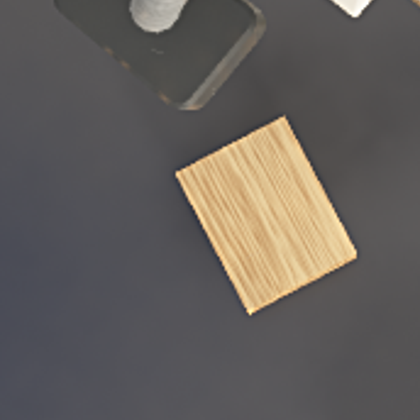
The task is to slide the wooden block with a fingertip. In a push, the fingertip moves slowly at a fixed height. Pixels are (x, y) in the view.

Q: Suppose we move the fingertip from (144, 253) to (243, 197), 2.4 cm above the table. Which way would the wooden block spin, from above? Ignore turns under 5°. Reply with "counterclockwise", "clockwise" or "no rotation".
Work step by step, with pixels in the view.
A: In the view, it goes mostly right.
The center of mass is at (266, 216).
The push's line passes above the center of mass.
Pushing right, above the center of mass, turns it clockwise.
Answer: clockwise
